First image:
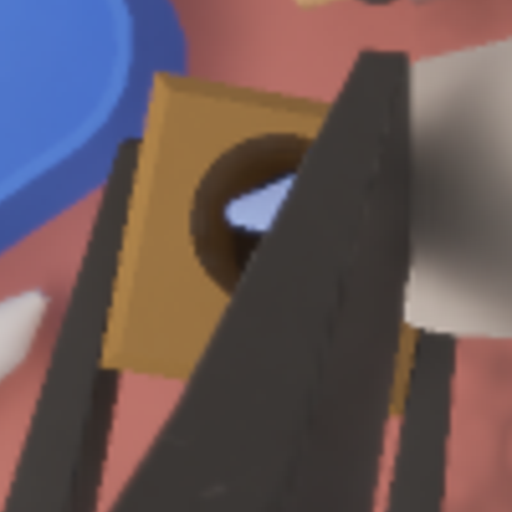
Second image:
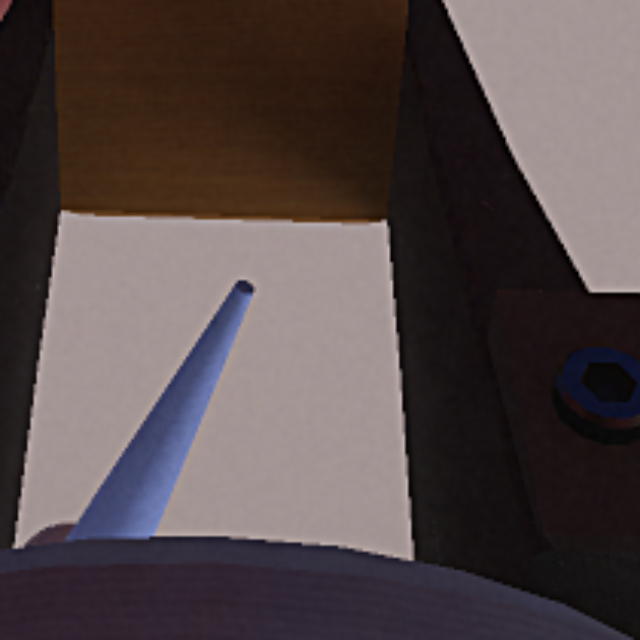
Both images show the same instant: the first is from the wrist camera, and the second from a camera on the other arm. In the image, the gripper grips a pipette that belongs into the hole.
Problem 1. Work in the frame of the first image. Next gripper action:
Tilt the pipette's back end 20.1° left, pivoting on its leading end. Shift the pipette 2.5 mm right. Then guide it straight in.
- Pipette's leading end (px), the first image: [239, 212]
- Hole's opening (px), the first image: [280, 221]
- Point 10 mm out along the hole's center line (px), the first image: [274, 217]
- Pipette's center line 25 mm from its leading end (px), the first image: [324, 205]
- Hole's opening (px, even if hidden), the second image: [228, 129]
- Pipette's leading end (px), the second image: [245, 287]
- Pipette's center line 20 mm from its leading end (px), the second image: [182, 405]
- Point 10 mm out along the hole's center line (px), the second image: [225, 207]
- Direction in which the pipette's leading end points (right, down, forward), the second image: [0.37, -0.80, -0.48]
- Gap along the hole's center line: 20.5 mm
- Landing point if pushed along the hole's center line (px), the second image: [251, 133]
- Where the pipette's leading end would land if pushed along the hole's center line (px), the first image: [255, 222]
